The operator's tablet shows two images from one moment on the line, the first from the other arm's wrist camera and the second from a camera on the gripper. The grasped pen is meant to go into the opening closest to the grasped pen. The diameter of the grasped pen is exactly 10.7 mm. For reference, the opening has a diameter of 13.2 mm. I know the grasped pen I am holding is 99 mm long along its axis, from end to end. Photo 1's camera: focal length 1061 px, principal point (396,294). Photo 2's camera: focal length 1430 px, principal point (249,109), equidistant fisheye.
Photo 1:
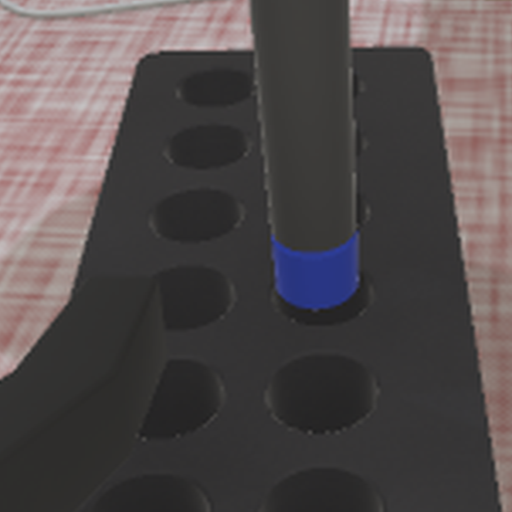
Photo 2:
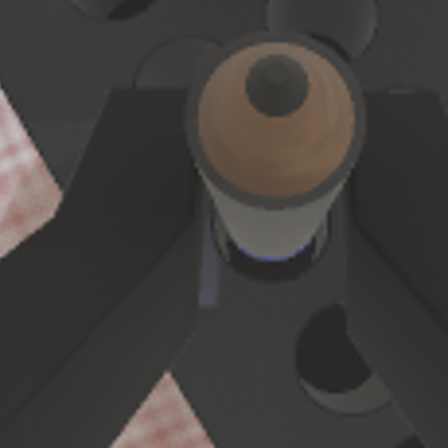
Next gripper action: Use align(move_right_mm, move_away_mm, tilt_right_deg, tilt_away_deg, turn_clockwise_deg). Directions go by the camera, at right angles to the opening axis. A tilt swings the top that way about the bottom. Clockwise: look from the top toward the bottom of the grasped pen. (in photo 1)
align(0.6, 0.7, 0, 0, 0)
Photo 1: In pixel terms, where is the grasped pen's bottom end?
(317,287)
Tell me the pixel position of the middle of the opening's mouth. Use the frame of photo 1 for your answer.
(322,290)
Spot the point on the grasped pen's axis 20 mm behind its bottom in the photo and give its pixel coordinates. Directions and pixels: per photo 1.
(309,157)
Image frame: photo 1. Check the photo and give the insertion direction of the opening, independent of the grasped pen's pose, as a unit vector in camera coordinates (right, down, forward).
[0.00, 0.76, 0.65]
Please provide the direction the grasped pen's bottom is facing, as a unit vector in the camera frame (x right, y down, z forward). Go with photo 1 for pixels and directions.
[0.00, 0.76, 0.65]
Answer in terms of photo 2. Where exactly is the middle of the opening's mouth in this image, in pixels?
(271,224)
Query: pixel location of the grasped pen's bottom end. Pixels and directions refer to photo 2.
(271,215)
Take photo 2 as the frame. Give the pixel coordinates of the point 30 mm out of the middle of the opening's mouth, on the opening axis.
(270,204)
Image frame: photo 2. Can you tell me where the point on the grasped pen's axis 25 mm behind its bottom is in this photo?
(272,198)
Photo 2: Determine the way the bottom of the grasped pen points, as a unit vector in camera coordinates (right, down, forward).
[0.01, 0.14, 0.99]
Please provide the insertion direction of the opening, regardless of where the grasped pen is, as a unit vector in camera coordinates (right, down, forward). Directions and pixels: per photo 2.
[0.02, 0.15, 0.99]
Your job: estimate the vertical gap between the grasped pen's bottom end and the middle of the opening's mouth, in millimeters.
1.1
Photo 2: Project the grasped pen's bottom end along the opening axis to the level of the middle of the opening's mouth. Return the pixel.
(271,216)
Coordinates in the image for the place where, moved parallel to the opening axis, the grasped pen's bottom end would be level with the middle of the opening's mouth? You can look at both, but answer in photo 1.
(318,294)
